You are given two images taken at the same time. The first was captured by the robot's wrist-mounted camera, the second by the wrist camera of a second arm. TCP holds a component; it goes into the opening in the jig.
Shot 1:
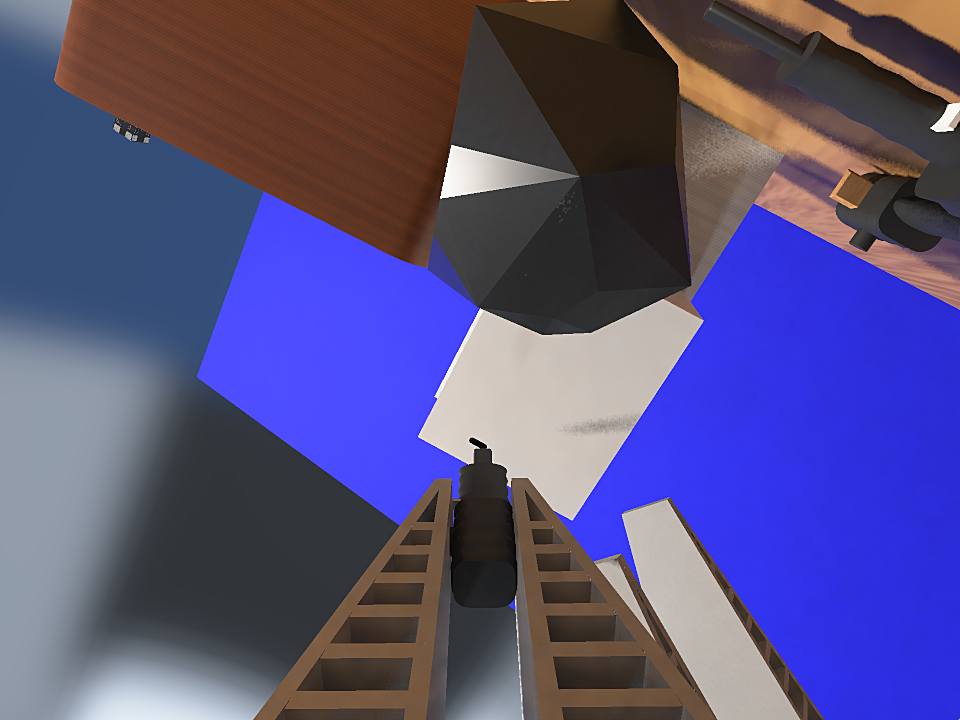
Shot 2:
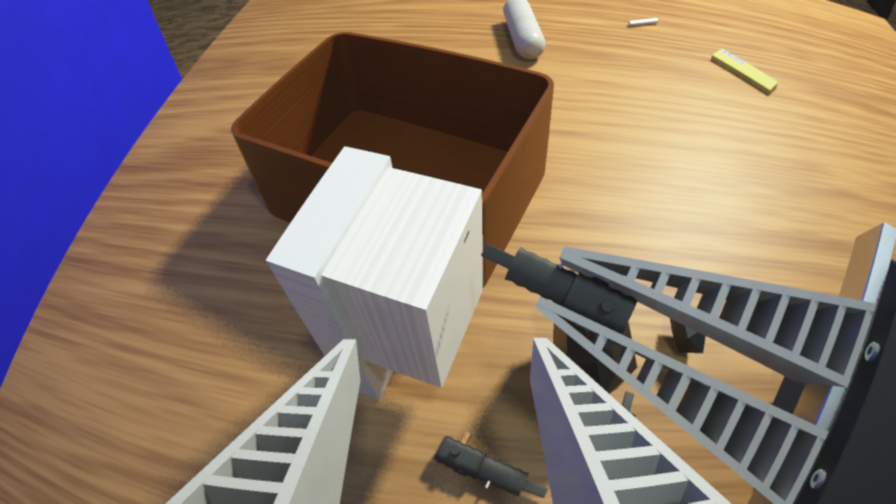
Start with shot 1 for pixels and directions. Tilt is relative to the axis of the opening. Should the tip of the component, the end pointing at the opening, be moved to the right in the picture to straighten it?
Yes
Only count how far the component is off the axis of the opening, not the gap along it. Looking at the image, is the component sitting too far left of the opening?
No
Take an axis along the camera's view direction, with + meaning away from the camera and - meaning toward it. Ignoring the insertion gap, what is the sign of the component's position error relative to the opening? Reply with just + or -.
-
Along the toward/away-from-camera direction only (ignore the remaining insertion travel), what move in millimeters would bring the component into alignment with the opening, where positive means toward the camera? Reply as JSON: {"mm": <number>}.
{"mm": -1.6}
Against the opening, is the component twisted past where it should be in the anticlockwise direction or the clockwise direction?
anticlockwise
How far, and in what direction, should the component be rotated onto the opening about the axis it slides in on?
27 degrees clockwise
